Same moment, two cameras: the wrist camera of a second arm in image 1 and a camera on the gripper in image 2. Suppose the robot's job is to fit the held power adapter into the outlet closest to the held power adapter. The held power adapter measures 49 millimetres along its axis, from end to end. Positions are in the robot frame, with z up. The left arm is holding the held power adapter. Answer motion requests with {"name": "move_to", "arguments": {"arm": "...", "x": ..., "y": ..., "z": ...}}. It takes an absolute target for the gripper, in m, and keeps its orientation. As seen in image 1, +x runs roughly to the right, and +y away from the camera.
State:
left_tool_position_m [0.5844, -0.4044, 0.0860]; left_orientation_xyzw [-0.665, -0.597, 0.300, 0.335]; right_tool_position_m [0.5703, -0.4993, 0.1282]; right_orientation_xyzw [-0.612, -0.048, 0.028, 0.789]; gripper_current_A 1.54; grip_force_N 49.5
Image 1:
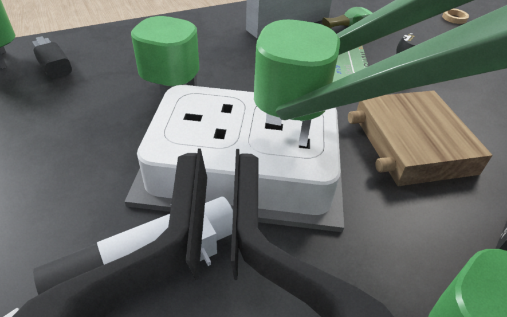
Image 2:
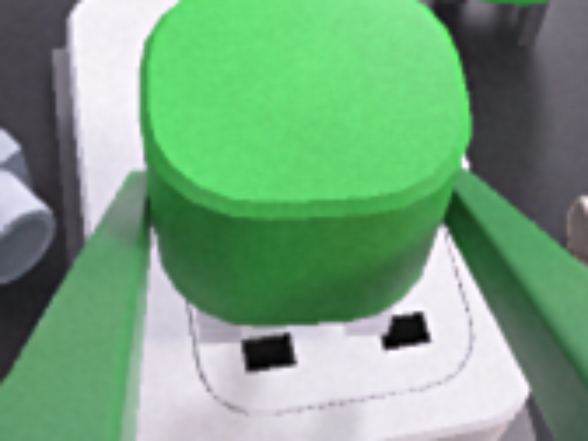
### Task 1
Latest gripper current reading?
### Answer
1.54 A
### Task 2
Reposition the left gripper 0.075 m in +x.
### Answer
{"name": "move_to", "arguments": {"arm": "left", "x": 0.6594, "y": -0.4044, "z": 0.0860}}
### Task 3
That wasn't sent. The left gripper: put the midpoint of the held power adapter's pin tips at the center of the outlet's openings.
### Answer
{"name": "move_to", "arguments": {"arm": "left", "x": 0.5846, "y": -0.3979, "z": 0.0788}}
